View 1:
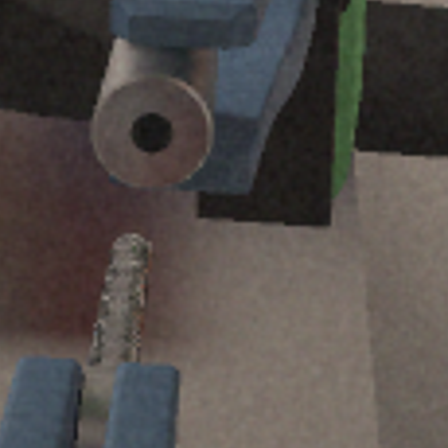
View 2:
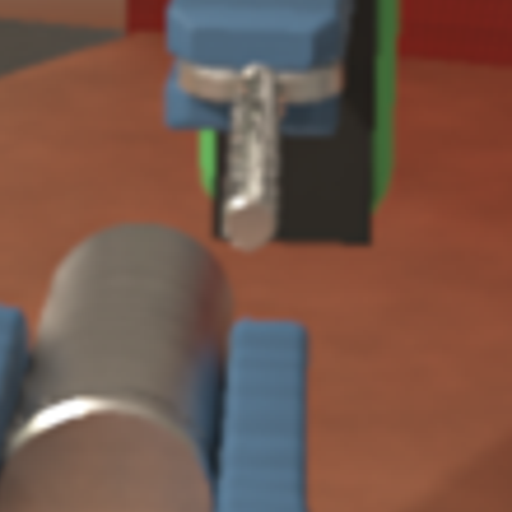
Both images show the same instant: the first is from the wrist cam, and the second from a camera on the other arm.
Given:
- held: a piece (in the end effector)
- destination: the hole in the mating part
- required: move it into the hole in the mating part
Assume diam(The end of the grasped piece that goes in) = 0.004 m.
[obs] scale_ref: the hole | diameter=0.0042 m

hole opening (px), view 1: (151, 133)
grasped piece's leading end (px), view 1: (132, 252)
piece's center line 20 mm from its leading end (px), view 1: (113, 358)
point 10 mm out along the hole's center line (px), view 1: (145, 170)
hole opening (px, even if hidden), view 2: (142, 309)
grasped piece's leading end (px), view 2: (249, 224)
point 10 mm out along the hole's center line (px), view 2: (153, 249)
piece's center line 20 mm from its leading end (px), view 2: (255, 131)
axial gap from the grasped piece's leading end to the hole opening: 14 mm
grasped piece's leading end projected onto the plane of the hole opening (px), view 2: (243, 303)
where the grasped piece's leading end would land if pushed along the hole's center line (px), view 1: (142, 195)

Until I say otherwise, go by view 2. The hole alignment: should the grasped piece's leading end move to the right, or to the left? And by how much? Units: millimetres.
7 mm left

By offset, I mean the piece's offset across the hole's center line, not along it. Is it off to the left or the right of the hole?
right

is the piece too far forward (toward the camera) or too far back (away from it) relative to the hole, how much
too far forward, 1 mm

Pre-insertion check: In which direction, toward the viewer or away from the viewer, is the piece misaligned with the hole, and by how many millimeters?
Toward the viewer, 1 mm
